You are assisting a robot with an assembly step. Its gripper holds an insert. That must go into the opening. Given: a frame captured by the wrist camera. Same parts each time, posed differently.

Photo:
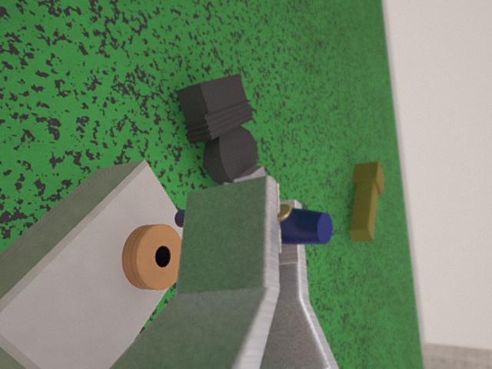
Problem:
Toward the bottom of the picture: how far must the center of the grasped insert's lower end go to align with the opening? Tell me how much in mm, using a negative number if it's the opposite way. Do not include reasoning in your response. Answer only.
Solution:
+11.3
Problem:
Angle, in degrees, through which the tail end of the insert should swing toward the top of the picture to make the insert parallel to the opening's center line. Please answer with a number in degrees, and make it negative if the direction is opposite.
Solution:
+6
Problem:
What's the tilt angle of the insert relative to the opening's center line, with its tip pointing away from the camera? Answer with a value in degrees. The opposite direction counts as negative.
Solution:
+8
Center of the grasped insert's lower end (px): x=181, y=218
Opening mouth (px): x=163, y=256
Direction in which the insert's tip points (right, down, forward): [-0.76, 0.01, 0.65]

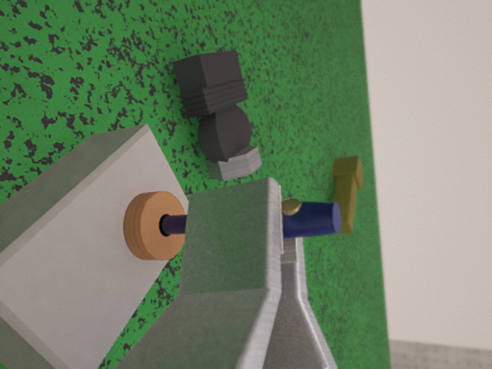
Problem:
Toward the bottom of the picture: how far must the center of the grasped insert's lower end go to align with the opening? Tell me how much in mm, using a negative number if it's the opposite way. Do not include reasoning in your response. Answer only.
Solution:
+0.1
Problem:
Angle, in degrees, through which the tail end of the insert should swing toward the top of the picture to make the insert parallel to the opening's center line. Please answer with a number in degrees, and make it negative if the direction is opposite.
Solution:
0
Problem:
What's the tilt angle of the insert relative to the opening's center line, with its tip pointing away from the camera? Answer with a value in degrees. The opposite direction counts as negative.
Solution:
0
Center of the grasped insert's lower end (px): x=168, y=224
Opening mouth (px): x=166, y=225
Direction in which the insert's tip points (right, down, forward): [-0.88, 0.08, 0.46]

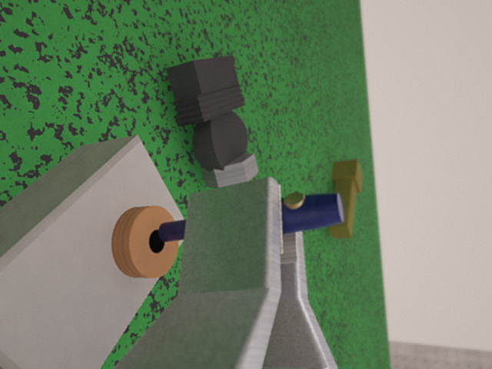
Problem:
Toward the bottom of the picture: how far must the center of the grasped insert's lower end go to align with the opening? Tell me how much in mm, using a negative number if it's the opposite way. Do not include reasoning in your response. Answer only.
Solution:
+2.4
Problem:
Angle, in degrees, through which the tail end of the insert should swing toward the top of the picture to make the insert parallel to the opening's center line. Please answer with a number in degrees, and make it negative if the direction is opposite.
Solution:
-5
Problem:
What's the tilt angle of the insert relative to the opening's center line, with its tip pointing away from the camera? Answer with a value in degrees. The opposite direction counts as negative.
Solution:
-6
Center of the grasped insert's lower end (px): x=164, y=232
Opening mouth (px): x=157, y=241
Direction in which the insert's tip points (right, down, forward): [-0.92, 0.16, 0.36]

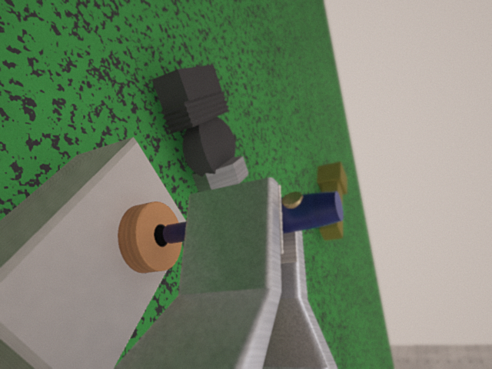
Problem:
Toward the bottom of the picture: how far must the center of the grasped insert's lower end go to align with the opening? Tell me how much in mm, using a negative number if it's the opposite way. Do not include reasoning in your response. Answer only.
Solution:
0.0
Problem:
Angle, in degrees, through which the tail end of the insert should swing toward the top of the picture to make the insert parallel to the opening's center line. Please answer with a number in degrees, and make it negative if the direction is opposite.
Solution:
0
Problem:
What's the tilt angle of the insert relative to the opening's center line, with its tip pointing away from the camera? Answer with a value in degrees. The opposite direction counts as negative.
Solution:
0
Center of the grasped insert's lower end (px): x=169, y=234
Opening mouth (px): x=161, y=235
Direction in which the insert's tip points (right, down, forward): [-0.89, 0.19, 0.42]

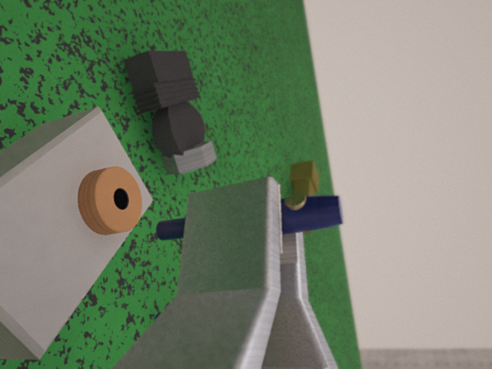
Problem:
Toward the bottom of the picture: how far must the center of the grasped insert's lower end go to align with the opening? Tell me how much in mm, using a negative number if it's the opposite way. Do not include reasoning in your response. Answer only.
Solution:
-10.9
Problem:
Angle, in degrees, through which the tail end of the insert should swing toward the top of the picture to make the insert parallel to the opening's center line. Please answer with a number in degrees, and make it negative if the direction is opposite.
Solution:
+2
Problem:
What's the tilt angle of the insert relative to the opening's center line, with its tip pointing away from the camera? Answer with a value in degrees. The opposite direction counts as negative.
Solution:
-3
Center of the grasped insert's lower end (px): x=161, y=230
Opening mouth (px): x=121, y=198
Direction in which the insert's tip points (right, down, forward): [-0.94, 0.14, 0.32]

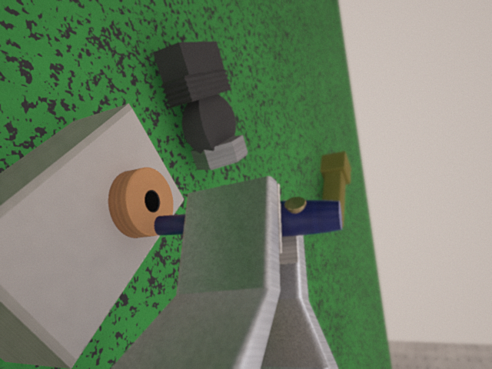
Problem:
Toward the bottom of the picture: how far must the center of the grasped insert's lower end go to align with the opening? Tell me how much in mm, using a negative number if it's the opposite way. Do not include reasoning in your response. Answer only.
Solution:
-7.1
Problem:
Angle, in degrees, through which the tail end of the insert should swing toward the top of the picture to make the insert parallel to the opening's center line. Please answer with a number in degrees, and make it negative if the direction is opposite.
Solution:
+4
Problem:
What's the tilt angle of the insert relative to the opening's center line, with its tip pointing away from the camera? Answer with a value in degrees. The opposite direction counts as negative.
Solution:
-8
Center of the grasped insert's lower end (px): x=159, y=225
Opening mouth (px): x=152, y=201
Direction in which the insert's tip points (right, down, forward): [-0.95, 0.08, 0.31]

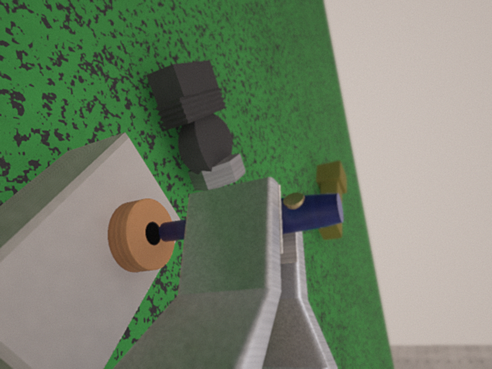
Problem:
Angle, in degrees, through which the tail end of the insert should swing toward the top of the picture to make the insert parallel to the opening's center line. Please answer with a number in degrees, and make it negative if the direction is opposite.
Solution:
+1
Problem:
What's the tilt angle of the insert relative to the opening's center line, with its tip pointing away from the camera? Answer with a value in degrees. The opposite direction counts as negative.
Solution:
-4
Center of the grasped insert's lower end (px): x=164, y=232
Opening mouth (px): x=153, y=233
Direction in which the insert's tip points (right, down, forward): [-0.92, 0.16, 0.37]

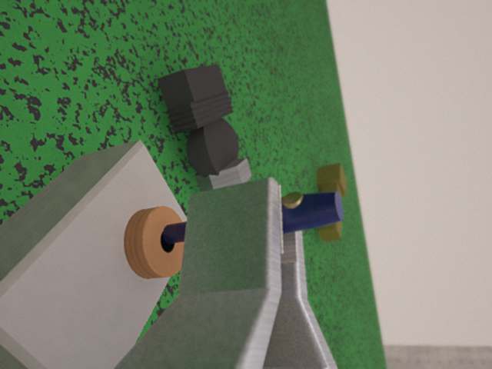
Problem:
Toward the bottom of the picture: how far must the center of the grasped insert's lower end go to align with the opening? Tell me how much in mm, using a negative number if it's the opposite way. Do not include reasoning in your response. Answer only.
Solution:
+1.8
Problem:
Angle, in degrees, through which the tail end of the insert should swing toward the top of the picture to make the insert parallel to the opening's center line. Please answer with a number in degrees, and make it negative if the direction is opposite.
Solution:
-1
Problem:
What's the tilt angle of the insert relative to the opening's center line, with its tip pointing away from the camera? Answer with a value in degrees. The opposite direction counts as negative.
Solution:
+1
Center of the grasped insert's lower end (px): x=169, y=234
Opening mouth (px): x=167, y=240
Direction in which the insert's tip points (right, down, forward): [-0.89, 0.19, 0.42]
